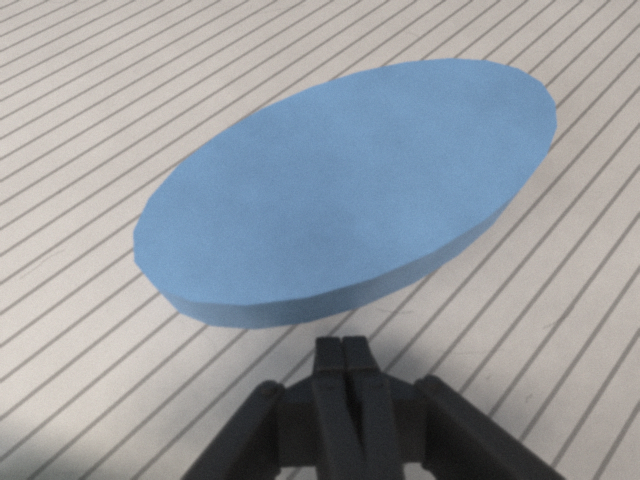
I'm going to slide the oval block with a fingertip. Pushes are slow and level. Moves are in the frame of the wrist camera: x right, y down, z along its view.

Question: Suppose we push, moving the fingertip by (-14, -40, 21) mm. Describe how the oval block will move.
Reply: It slides, and turns clockwise by about 15° (seen from above).

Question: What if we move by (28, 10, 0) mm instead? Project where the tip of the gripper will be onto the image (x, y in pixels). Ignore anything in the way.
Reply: (422, 394)

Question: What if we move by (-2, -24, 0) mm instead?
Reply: (334, 294)

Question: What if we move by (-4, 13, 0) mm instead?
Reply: (330, 403)
